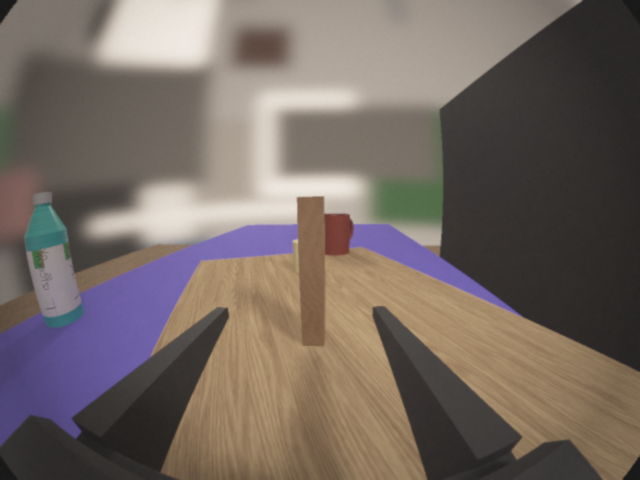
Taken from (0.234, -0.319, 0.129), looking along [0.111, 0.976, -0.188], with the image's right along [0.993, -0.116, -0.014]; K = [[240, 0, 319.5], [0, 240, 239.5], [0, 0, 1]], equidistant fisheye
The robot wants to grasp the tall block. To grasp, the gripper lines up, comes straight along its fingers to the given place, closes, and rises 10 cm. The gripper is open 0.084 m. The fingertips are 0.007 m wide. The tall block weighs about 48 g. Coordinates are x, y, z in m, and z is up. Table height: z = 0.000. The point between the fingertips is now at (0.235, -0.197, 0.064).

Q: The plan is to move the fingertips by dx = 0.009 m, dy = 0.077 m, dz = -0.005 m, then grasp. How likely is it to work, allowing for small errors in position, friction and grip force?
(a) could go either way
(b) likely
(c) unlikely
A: b

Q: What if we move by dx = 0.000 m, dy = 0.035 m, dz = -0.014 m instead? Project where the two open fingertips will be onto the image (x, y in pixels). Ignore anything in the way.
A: (242, 306) and (356, 305)

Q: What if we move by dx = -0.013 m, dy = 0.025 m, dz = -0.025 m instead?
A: (224, 326) and (340, 327)
